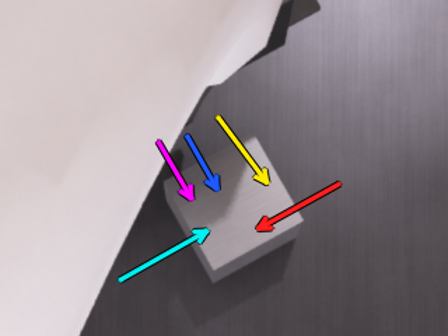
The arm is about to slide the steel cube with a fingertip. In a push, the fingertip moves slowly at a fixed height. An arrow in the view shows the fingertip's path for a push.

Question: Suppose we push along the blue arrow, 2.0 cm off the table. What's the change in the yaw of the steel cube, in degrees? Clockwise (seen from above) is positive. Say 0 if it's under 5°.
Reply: 0
